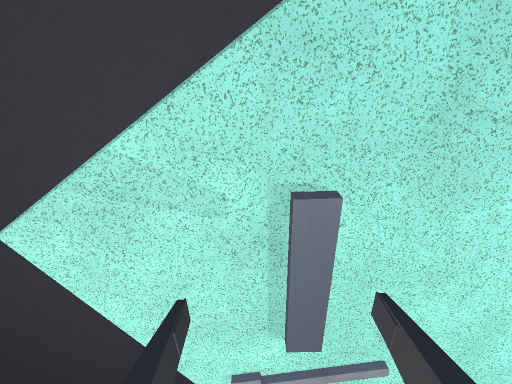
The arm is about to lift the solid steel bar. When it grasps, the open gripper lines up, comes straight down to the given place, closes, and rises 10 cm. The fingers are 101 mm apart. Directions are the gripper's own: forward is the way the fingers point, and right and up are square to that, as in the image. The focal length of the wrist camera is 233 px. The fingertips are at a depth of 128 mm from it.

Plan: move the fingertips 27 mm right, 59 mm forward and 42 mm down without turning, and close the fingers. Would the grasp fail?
No.

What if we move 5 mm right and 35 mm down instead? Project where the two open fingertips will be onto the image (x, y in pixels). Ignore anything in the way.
[205, 350] and [371, 344]

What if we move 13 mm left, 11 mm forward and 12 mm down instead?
[174, 308] and [339, 303]

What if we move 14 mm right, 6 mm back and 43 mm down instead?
[221, 368] and [390, 362]

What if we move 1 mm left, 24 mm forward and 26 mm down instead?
[202, 306] and [349, 301]

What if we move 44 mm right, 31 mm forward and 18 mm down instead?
[266, 287] and [411, 282]
